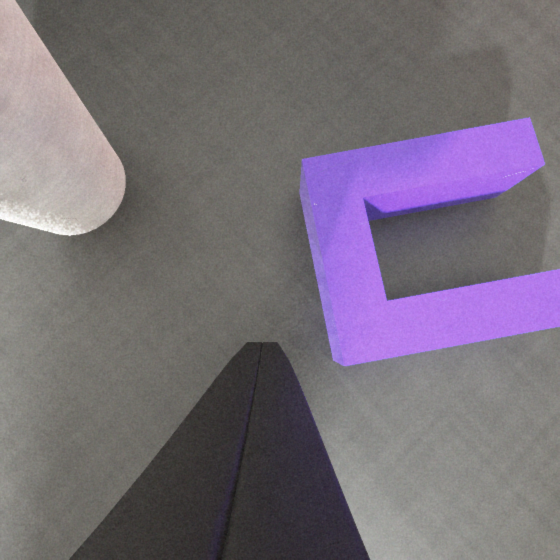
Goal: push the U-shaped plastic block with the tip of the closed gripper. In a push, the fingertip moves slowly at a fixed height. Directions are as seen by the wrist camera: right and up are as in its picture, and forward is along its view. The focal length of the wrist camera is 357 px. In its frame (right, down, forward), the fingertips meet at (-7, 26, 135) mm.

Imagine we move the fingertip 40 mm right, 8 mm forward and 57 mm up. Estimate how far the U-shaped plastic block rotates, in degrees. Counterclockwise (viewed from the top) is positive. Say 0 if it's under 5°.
-18
